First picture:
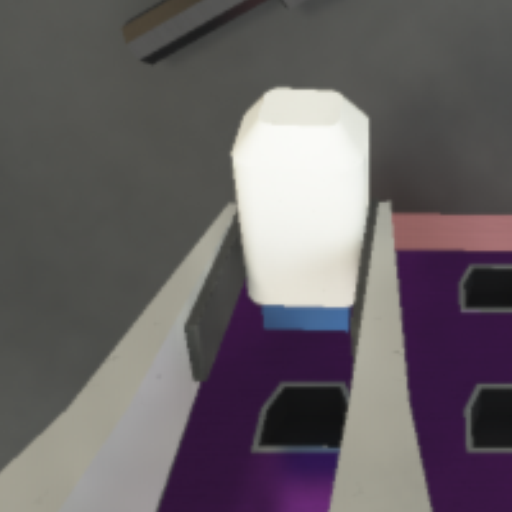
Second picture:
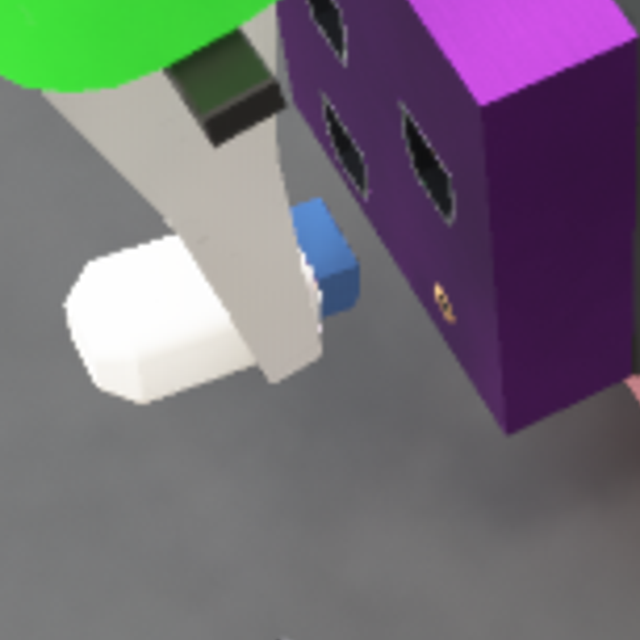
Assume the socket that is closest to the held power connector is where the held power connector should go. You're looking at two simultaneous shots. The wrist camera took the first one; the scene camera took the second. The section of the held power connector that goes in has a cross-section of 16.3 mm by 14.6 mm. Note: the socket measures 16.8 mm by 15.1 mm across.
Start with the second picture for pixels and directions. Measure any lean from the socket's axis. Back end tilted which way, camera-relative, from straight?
Toward the camera.
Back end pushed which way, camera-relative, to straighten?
Away from the camera.
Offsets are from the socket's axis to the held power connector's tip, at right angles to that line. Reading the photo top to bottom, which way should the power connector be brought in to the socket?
Toward the top
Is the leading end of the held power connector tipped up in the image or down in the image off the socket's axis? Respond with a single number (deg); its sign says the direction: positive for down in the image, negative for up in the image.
5
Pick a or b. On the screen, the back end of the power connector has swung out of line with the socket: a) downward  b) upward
b
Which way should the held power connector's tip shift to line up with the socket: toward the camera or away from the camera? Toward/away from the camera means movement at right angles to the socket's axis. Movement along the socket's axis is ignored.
toward
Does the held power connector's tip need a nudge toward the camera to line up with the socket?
yes
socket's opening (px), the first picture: [307, 416]
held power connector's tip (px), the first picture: [311, 302]
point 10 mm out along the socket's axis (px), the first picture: [304, 380]
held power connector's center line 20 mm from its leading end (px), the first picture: [307, 229]
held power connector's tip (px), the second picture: [340, 257]
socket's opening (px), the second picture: [429, 169]
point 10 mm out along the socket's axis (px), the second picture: [377, 192]
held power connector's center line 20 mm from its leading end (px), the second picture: [235, 293]
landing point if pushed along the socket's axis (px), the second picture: [434, 215]
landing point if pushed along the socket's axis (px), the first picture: [316, 368]
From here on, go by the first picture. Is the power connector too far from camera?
Yes
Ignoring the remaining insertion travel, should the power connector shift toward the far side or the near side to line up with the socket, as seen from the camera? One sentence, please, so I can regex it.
It should shift toward the near side.
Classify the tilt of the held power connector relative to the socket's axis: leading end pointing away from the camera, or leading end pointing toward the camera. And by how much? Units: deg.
7 degrees away
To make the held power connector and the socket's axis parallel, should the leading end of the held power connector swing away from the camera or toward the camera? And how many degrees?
7 degrees toward
